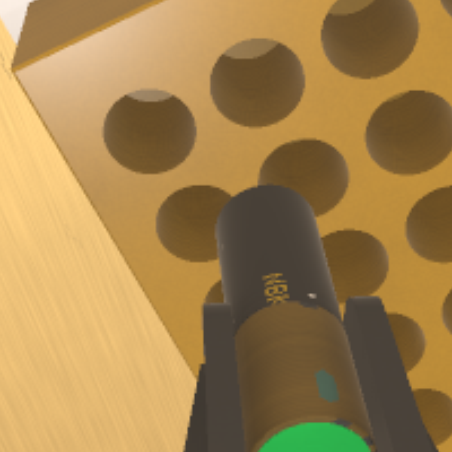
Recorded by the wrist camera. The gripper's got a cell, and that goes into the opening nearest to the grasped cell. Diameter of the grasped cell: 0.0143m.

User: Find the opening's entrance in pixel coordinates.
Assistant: [257, 83]
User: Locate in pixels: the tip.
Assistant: [265, 227]
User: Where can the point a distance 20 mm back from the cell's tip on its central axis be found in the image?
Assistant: [281, 307]
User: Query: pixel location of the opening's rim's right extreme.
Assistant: [304, 74]
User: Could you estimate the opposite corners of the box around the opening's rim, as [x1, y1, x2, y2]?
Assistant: [209, 38, 305, 127]
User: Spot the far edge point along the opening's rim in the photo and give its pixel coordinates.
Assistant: [264, 126]
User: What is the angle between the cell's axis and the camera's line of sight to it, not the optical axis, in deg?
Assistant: 32
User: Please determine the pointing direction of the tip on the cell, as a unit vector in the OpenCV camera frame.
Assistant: [-0.04, -0.55, 0.83]
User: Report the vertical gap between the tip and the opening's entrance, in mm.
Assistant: 47.7
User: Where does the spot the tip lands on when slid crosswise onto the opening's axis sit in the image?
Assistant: [281, 215]
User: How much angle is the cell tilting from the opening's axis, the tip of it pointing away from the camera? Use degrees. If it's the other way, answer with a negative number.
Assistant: -2
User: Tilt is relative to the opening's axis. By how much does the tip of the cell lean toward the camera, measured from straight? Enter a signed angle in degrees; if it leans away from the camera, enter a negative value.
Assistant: 2°
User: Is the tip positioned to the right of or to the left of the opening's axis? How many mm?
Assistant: 2.6 mm left
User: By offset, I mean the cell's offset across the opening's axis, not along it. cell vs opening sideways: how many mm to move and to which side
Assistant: 2.6 mm, right
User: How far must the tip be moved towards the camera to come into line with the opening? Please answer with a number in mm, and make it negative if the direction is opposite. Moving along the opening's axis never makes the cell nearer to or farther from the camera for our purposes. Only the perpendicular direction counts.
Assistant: 1.5
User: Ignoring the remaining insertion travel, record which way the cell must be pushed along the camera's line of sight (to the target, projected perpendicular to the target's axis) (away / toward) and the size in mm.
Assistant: Toward, 1.5 mm
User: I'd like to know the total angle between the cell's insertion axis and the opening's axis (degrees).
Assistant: 2
